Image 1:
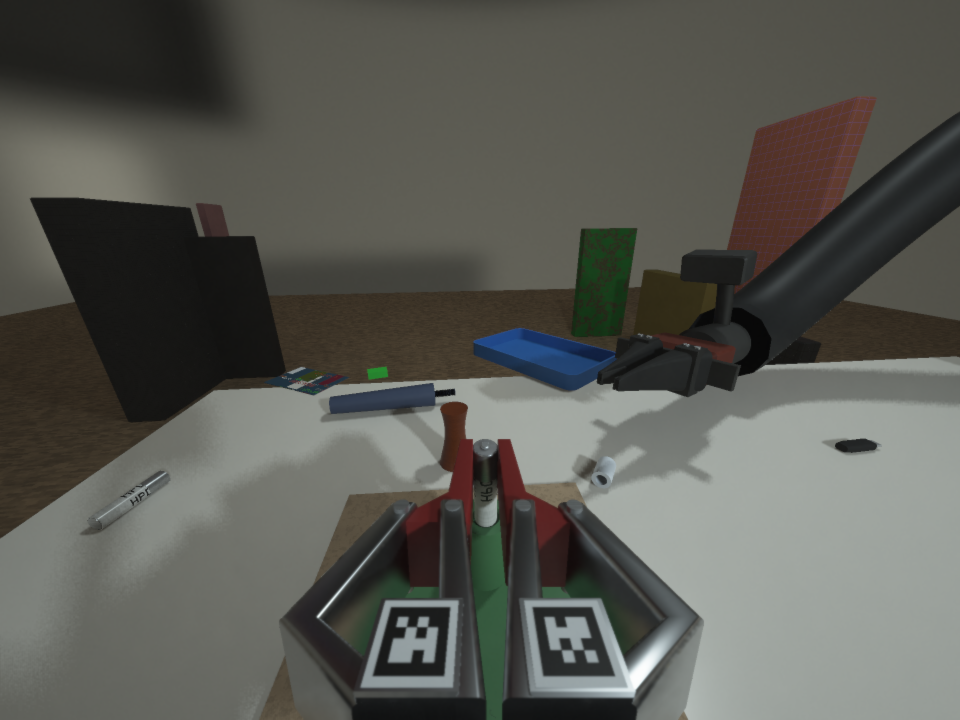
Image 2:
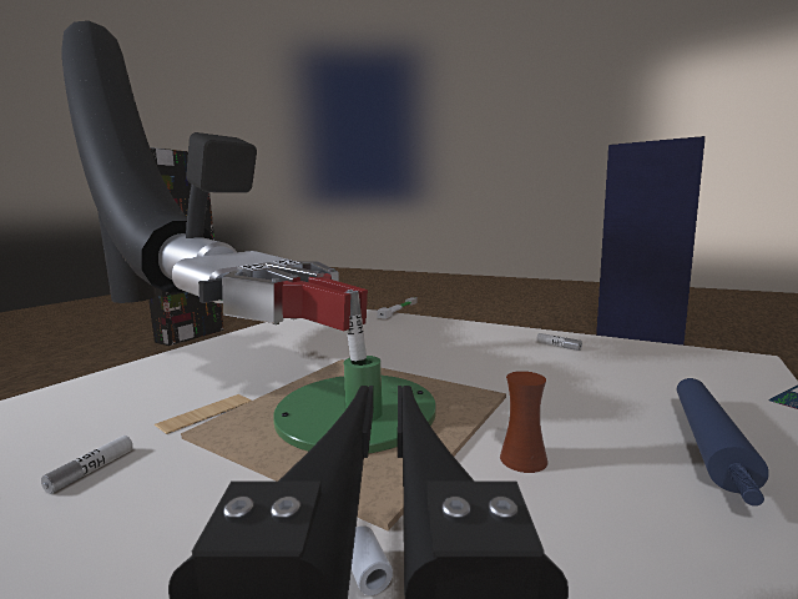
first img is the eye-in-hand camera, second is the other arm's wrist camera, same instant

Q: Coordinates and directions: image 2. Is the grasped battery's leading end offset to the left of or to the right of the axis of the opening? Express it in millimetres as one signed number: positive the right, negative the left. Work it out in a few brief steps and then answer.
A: Tip at (358, 358), opening at (362, 361)
Gap along the axis ≈ 1.2 mm
Pushed straight in, it lands at (358, 360)
Its miss has a component of 3.3 px to the left
Scale that way ≈ 1.56 px/mm
Offset = 3.3 / 1.56 = 2.1 mm
So: -2.1
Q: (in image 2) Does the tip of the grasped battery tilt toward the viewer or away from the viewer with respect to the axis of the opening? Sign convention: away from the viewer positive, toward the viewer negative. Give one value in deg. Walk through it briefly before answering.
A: If it were straight, the grasped battery would be seen about 71° from end-on
It's seen about 76° from end-on
Its back end leans 76 - 71 = 5° away from the viewer, so its tip points toward the viewer
So: -5
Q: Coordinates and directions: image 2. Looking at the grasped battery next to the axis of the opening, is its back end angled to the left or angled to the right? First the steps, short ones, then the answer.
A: Tip at (358, 358)
30 mm back along its center line: (352, 313)
If it were straight, that would be at (356, 313)
The difference has a component of 4.0 px to the left
At about 1.58 px/mm, that's 4.0 / 1.58 = 2.5 mm
Its back end leans asin(2.5 / 30) = 5° that way, so its tip points to the right
So: Left
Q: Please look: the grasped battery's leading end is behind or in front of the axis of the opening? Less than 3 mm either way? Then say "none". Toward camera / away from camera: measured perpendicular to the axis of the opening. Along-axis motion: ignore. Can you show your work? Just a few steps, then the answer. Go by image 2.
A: Image 2: tip at (358, 358), opening at (362, 361)
Image 1: tip at (485, 517), opening at (485, 514)
Let g be the gap along the axis, d the offset away from image 2's camera, and s the offset to the right in image 2
s ≈ -2.1 mm
In image 2 it looks 1.7 mm out along the axis: 0.94 g + 0.33 d = 1.7
In image 1 it looks -1.1 mm out along the axis: 0.7 g - 0.49 d + 0.53 s = -1.1
Solving: g = 1.2 mm, d = 1.7 mm
So: none
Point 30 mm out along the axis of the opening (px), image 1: (485, 463)
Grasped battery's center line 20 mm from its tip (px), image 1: (485, 487)
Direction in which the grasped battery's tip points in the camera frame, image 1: [0.01, 0.88, 0.47]
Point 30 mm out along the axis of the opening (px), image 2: (360, 316)
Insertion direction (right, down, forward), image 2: [0.02, 0.98, 0.19]
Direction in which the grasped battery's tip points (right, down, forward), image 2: [0.12, 0.99, 0.11]
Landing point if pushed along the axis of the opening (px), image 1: (485, 519)
